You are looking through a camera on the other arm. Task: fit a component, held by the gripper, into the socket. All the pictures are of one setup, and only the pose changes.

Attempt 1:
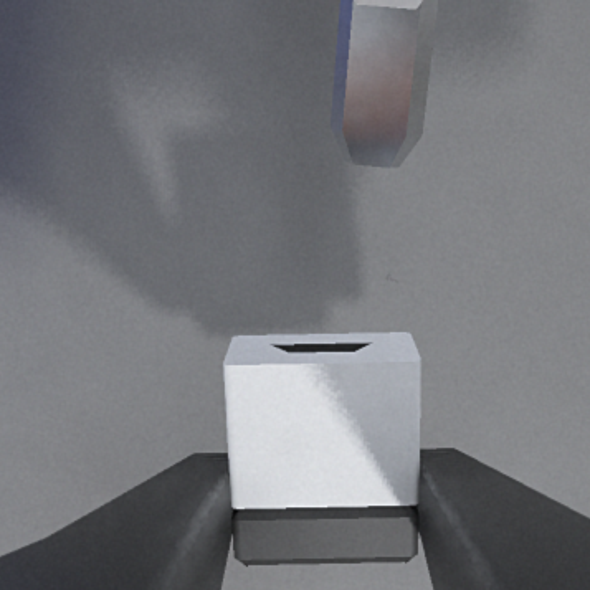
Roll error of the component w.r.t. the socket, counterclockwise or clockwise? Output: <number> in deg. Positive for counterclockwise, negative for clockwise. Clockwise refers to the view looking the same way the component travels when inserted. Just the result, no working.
-8

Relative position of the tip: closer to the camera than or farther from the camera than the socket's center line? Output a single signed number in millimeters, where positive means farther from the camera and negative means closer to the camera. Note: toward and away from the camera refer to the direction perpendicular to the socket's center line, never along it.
0.6

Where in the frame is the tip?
[371, 165]

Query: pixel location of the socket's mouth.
[321, 347]

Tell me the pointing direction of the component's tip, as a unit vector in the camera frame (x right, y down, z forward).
[-0.08, 0.93, 0.37]

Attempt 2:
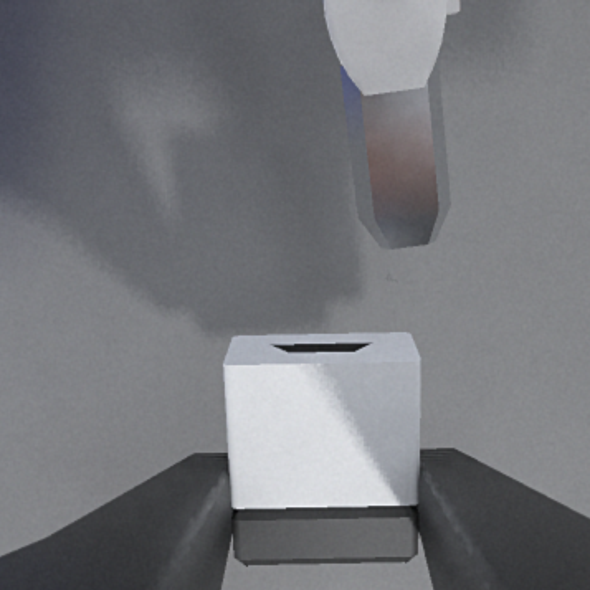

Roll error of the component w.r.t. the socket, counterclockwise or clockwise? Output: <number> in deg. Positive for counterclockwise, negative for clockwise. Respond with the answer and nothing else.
0

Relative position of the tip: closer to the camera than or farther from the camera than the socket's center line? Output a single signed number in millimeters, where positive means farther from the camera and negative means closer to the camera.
-2.8

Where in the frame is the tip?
[408, 245]

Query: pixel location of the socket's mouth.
[321, 347]

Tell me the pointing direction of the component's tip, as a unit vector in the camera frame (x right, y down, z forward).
[0.13, 0.94, 0.31]

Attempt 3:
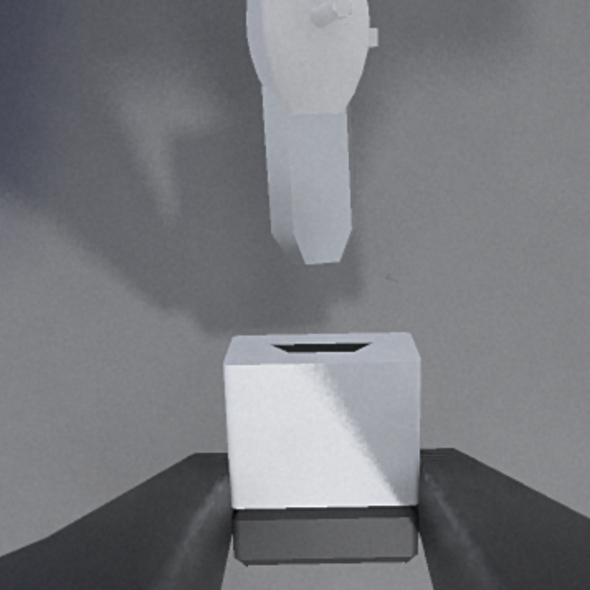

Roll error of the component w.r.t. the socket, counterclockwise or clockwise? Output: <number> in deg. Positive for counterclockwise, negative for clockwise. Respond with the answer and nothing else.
20

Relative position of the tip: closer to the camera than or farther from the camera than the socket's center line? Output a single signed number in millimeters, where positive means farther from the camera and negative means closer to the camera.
0.2

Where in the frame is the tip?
[320, 262]

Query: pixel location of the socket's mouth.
[321, 347]

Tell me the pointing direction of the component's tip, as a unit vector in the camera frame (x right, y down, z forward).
[0.05, 0.96, 0.26]

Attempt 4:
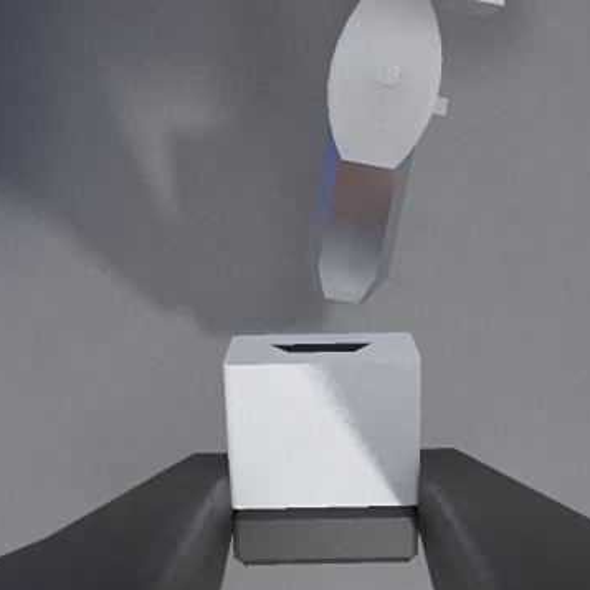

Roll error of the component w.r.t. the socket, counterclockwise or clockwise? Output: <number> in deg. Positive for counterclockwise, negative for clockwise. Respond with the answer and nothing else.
0

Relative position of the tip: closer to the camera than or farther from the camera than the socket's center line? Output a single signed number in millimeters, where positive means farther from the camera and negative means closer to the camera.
4.6

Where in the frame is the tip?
[341, 299]

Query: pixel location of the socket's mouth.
[321, 347]

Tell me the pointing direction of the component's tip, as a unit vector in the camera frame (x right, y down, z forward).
[-0.18, 0.94, 0.30]

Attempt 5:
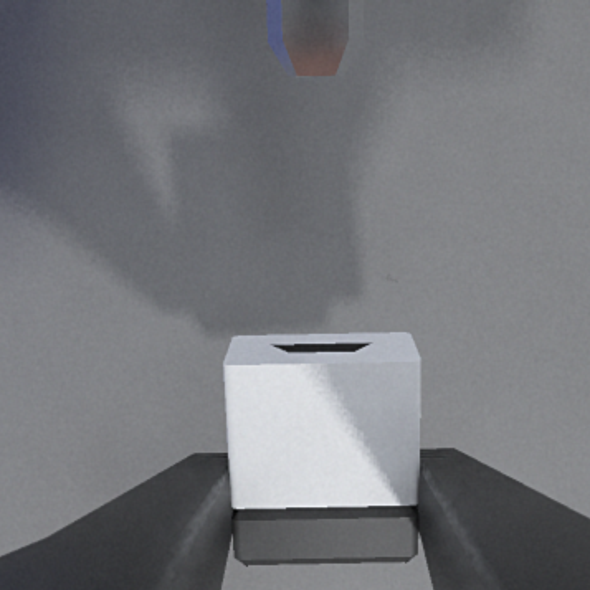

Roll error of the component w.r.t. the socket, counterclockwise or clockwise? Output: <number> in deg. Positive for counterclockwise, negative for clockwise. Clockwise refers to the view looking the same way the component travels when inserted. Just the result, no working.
0

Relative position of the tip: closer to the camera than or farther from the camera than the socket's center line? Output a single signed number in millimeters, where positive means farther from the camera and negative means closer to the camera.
0.0

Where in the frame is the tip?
[316, 76]

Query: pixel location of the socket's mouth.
[321, 347]

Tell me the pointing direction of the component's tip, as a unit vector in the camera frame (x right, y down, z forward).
[0.02, 0.95, 0.31]

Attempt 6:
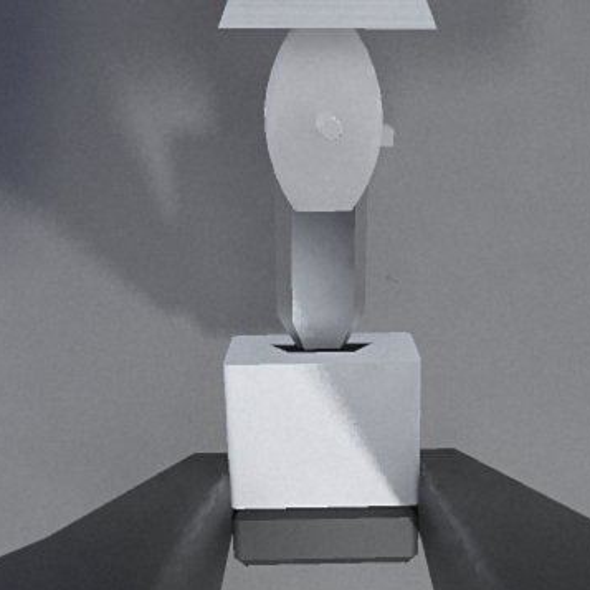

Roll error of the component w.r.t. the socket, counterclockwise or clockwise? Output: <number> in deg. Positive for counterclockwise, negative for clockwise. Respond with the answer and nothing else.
5

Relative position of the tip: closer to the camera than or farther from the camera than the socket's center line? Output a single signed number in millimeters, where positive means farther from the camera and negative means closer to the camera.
-0.4

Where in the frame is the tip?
[321, 346]

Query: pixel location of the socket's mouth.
[321, 347]

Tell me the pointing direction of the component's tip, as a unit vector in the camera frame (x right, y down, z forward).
[0.00, 0.92, 0.39]

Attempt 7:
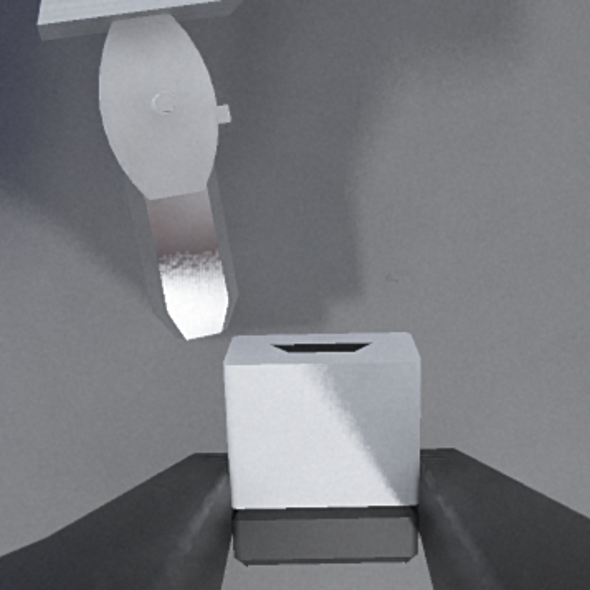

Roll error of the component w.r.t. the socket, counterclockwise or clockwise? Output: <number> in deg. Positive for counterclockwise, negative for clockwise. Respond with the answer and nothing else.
14

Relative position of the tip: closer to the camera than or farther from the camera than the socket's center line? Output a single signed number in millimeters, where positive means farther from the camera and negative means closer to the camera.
1.0

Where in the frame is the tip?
[203, 334]

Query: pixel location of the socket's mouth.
[321, 347]

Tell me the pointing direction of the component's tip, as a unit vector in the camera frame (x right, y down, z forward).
[0.16, 0.95, 0.28]

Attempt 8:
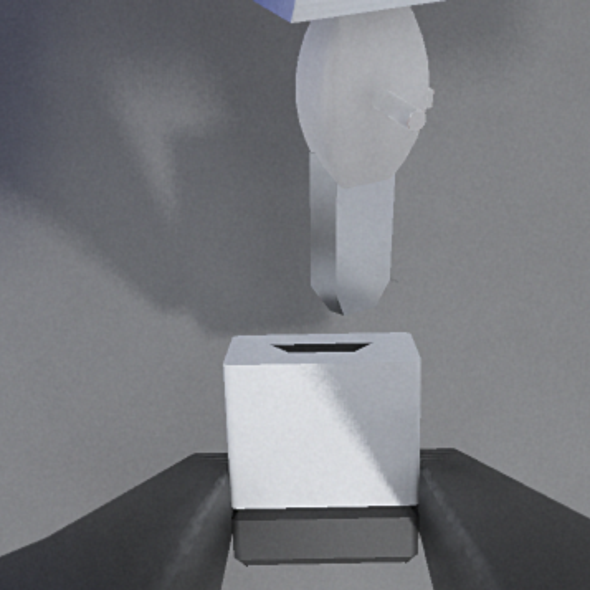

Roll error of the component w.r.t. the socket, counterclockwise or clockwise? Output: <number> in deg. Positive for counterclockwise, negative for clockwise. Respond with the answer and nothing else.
27

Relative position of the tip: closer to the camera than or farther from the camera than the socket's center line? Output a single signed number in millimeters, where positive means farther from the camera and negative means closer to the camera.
0.2

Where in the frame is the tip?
[356, 308]

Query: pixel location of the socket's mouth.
[321, 347]

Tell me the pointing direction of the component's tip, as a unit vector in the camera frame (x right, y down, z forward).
[0.00, 0.79, 0.61]
